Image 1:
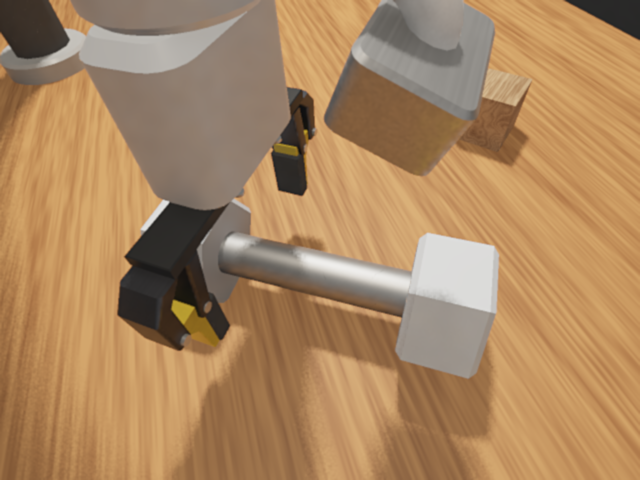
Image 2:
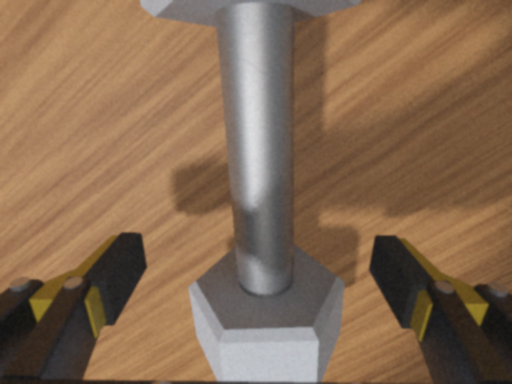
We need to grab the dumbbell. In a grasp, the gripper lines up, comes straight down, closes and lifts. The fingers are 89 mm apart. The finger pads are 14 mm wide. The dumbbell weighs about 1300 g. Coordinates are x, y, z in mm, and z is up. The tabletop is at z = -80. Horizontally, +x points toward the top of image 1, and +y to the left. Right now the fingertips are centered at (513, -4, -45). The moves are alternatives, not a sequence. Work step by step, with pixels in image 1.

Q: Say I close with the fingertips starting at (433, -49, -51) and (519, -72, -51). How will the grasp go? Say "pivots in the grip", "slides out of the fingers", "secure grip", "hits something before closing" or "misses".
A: Open fingertips: (345, 404) and (381, 243)
Their height above the table: 29 mm
Way in: clear.
The fingers overlap it by 13 mm from their tips.
Width at the pads: 26 mm
Once gripped, the pads press on it about 10° from head-on.
Weight: about 1300 g
Center of mass: (313, 272), 32 mm horizontally from the middle of where it's gripped
That's more twist than the pads can resist.
Answer: pivots in the grip

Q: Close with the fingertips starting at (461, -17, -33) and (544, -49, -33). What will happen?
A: Open fingertips: (270, 326) and (337, 190)
Their height above the table: 47 mm
Way in: clear.
Between the pads: nothing. They close 5 mm short of it.
Answer: The fingers miss it, and close on air.

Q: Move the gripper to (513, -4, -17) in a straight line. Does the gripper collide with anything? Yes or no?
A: Path of the gripper's tip: (257, 249) to (246, 214)
Height above the table: 35 mm to 63 mm
Nothing is in the way.
Answer: No

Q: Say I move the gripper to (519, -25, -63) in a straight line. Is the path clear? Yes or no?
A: Path of the gripper's tip: (257, 249) to (299, 258)
Height above the table: 35 mm to 17 mm
Nothing is in the way.
Answer: Yes
